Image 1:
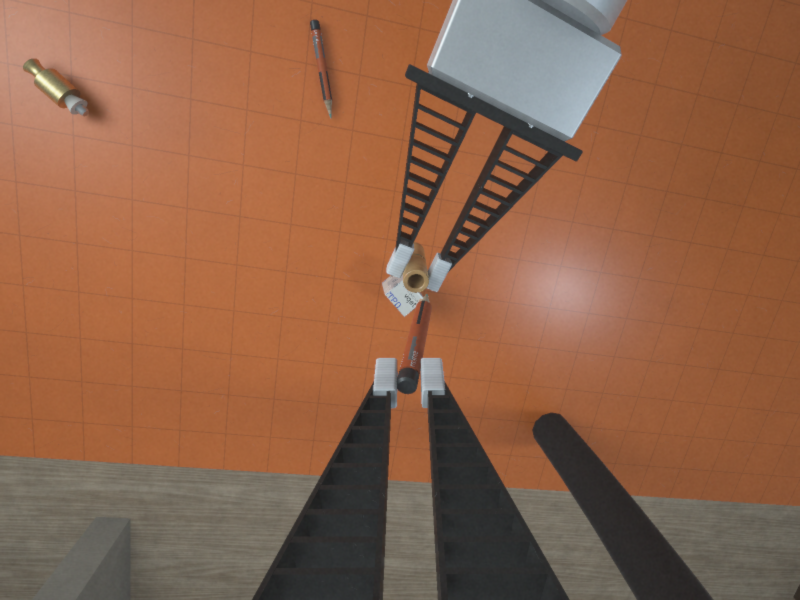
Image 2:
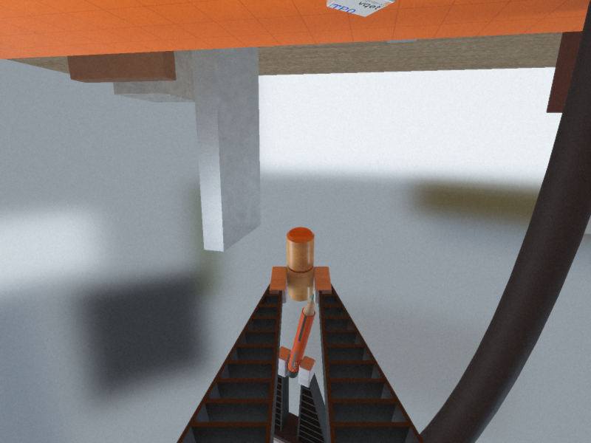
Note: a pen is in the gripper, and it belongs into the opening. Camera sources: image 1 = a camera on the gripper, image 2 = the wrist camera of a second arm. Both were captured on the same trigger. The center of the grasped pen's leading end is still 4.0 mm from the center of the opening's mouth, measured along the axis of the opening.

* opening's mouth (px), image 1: [416, 281]
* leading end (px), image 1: [426, 294]
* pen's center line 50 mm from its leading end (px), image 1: [416, 339]
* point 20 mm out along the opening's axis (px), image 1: [417, 298]
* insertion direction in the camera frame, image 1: [-0.03, -0.51, 0.86]
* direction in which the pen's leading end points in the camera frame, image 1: [0.14, -0.47, 0.87]
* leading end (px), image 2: [313, 293]
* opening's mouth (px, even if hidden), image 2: [300, 292]
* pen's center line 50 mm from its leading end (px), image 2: [300, 343]
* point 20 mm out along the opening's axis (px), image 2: [300, 315]
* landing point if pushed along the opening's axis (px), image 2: [313, 289]
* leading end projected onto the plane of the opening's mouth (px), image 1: [426, 291]

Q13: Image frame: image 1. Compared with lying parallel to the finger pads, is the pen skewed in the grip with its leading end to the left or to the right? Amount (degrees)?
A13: right, 8°

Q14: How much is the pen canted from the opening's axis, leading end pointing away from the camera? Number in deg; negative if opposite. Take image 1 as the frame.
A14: 4

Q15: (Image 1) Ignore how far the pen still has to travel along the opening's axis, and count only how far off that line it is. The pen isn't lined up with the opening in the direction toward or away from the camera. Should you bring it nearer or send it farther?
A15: Nearer

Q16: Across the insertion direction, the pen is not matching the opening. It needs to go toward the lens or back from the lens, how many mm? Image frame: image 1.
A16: Toward the lens, 7.3 mm.

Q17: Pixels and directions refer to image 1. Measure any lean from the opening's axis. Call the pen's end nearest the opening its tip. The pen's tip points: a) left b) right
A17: b

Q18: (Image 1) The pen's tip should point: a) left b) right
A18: a

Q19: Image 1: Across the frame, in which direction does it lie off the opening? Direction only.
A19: right
